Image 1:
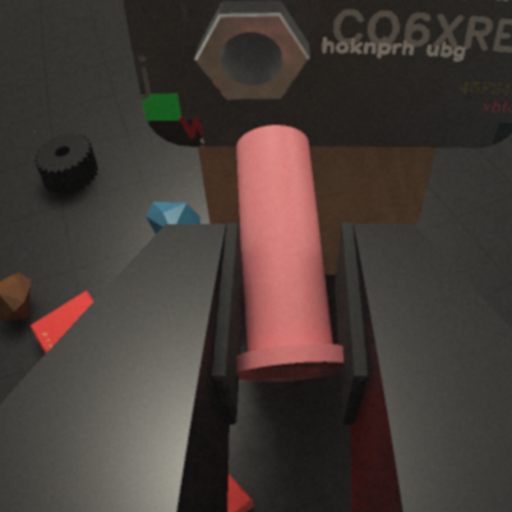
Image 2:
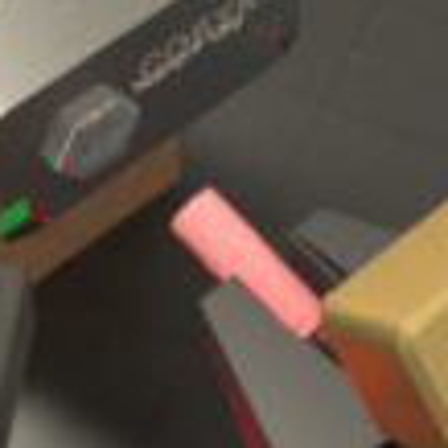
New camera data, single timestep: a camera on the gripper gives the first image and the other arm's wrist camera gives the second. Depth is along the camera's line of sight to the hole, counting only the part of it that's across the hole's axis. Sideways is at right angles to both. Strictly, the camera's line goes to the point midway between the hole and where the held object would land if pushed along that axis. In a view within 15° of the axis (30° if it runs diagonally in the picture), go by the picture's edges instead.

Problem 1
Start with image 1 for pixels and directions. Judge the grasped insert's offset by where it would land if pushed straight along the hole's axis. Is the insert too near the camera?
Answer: No

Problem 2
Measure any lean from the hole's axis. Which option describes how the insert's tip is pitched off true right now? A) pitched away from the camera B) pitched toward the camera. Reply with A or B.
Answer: B

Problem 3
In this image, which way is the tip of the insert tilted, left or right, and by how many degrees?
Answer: Left, 6.5 degrees

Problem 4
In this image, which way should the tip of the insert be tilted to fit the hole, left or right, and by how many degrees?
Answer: Right, 6.5 degrees

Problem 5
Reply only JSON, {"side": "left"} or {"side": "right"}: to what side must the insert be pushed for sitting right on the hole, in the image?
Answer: {"side": "left"}

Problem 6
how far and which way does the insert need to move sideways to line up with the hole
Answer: 4 mm left

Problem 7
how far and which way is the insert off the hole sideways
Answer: 4 mm right
